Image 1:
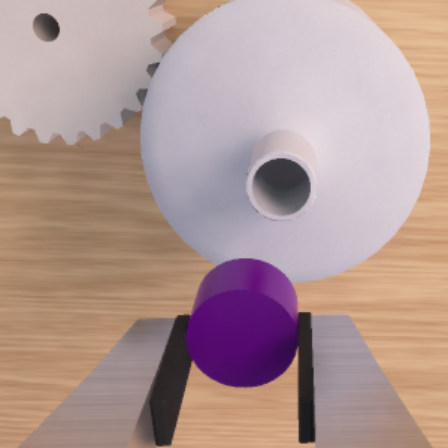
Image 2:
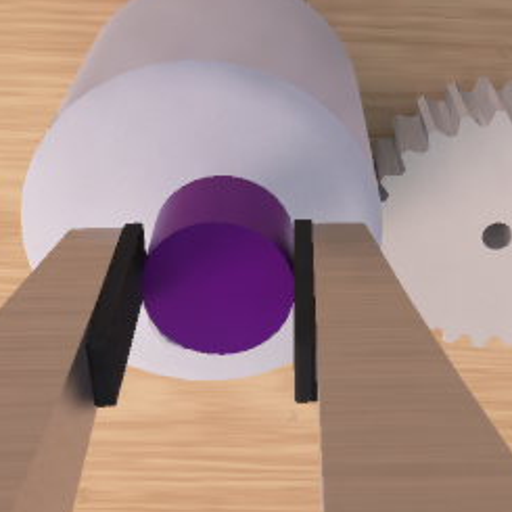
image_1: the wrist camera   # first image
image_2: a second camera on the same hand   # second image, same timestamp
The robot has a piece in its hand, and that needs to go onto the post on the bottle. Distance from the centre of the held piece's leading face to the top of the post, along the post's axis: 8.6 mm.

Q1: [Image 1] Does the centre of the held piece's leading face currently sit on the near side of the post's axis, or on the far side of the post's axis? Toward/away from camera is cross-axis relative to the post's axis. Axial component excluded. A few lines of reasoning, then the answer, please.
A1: Image 1: leading end at (247, 304), post at (281, 187)
Image 2: leading end at (224, 238), post at (190, 319)
Let g be the gap along the axis, d the offset away from image 1's camera, and s the offset to the right in image 1
s ≈ -2.7 mm
In image 1 it looks 18.7 mm out along the axis: 0.28 g + 0.96 d + 0.04 s = 18.7
In image 2 it looks -9.7 mm out along the axis: 0.54 g - 0.84 d + 0.01 s = -9.7
Solving: g = 8.6 mm, d = 17.1 mm
So: far side

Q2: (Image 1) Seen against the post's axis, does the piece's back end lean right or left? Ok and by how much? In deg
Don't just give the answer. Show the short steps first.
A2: Leading end at (247, 304)
10 mm back along its center line: (242, 334)
If it were straight, that would be at (242, 334)
The difference has a component of 0.9 px right
At about 6.89 px/mm, that's 0.9 / 6.89 = 0.1 mm
Its back end leans asin(0.1 / 10) = 1° that way, so its leading end points left
So: 1° right

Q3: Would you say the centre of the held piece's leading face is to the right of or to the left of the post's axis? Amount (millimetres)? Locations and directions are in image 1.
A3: 2.7 mm left
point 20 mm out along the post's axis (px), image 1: (276, 230)
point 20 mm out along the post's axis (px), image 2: (176, 415)
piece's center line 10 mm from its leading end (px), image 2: (218, 282)
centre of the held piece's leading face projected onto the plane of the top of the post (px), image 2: (227, 205)
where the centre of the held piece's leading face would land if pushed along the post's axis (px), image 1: (250, 282)
